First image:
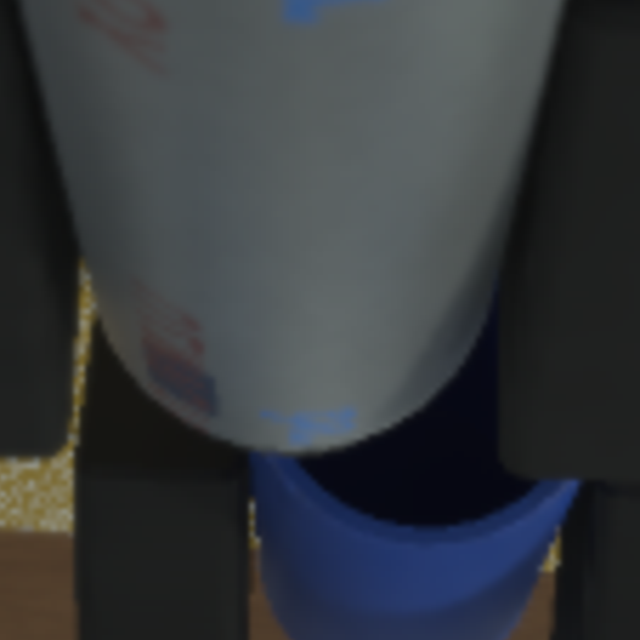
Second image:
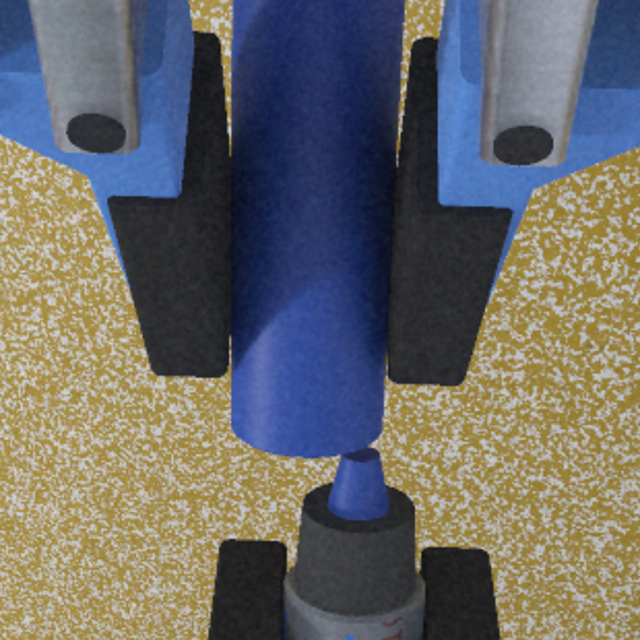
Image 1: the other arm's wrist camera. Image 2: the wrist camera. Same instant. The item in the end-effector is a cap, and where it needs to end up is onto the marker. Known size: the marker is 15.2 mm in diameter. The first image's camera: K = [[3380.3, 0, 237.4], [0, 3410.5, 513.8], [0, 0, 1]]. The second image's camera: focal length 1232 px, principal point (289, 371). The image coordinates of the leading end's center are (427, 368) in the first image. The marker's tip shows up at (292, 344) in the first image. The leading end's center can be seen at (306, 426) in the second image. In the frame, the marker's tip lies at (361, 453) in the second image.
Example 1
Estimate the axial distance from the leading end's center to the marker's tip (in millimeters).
3.4
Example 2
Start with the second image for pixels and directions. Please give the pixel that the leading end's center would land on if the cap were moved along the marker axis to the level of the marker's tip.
(305, 452)
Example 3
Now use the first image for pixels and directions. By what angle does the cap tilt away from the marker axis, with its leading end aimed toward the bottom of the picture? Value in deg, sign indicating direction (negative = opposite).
0
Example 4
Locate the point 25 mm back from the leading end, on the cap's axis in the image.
(411, 467)
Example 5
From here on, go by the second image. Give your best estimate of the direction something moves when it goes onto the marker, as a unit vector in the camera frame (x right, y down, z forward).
[-0.02, 0.93, 0.37]
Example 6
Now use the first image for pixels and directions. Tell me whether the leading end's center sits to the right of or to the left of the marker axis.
right
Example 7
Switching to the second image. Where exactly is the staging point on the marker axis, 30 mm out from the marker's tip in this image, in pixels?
(372, 207)
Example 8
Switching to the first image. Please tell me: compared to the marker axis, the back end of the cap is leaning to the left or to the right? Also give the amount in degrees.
0°
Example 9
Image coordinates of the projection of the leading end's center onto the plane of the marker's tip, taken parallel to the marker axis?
(429, 352)
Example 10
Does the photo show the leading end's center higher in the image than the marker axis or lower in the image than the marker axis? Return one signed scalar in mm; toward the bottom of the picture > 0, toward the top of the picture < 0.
0.4
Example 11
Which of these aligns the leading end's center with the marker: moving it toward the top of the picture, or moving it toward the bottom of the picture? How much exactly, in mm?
0.4 mm up
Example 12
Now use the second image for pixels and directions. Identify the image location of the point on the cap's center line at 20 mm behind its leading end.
(311, 263)
